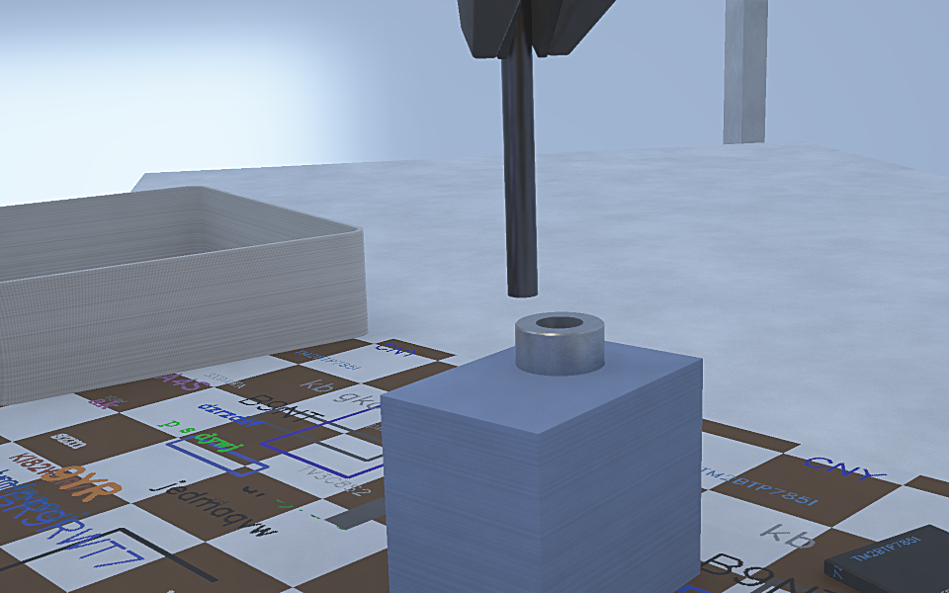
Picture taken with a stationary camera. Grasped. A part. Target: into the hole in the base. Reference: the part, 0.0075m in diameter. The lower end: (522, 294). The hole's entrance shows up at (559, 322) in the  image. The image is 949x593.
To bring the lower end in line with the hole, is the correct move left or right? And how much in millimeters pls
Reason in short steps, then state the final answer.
Lower end at (522, 294), hole at (559, 322)
Gap along the axis ≈ 9.6 mm
Pushed straight in, it lands at (523, 332)
Its miss has a component of 36.0 px left
Scale that way ≈ 4.0 px/mm
Offset = 36.0 / 4.0 = 9.0 mm
Answer: 9.0 mm right

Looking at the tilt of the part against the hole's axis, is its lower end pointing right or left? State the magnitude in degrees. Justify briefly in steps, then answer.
Lower end at (522, 294)
50 mm back along its center line: (517, 88)
If it were straight, that would be at (518, 87)
The difference has a component of 1.0 px left
At about 4.25 px/mm, that's 1.0 / 4.25 = 0.2 mm
Its rear end leans asin(0.2 / 50) = 0° that way
Answer: 0°

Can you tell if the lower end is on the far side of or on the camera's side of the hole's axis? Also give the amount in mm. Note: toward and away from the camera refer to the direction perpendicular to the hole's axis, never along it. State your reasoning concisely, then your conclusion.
Lower end at (522, 294), hole at (559, 322)
Gap along the axis ≈ 9.6 mm
Pushed straight in, it lands at (523, 332)
Its miss has a component of 9.4 px towards the camera
Scale that way ≈ 1.03 px/mm
Offset = 9.4 / 1.03 = 9.1 mm
Answer: 9.1 mm to the camera's side
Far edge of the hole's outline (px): (559, 316)
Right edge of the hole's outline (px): (583, 322)
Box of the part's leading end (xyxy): [507, 290, 538, 297]
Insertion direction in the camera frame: [0.03, 0.97, 0.23]
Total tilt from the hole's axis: 0°
